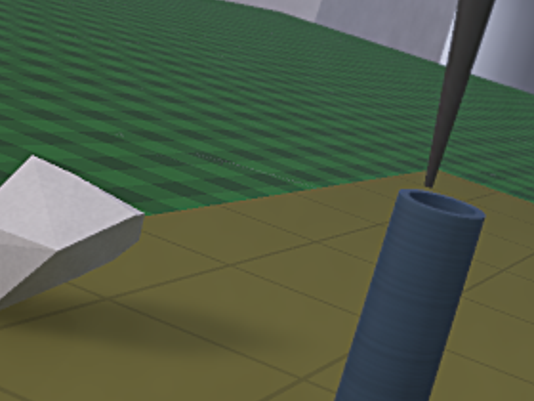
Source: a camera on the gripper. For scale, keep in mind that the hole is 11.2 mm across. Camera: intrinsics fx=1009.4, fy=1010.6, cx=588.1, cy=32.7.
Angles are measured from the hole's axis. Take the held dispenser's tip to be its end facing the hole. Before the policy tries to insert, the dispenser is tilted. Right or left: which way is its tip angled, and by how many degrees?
Right, 2.6 degrees
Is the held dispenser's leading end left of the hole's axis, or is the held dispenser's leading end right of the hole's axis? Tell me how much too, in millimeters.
left, 2.9 mm
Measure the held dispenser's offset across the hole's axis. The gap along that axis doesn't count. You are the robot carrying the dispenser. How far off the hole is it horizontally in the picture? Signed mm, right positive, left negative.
-2.9 mm
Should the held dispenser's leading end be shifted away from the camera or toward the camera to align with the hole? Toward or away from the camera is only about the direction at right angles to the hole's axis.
away
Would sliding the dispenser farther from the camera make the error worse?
No
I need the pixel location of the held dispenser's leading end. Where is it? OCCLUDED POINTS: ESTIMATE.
(428, 186)
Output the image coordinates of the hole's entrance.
(442, 203)
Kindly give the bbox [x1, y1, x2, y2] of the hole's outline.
[408, 191, 476, 215]
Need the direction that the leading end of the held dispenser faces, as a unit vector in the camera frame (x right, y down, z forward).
[-0.25, 0.97, -0.03]
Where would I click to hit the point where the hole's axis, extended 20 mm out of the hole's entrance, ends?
(479, 83)
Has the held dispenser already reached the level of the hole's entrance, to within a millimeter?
no
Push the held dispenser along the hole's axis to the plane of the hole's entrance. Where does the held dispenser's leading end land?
(421, 207)
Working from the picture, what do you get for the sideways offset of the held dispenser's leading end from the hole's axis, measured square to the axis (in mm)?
8.2 mm
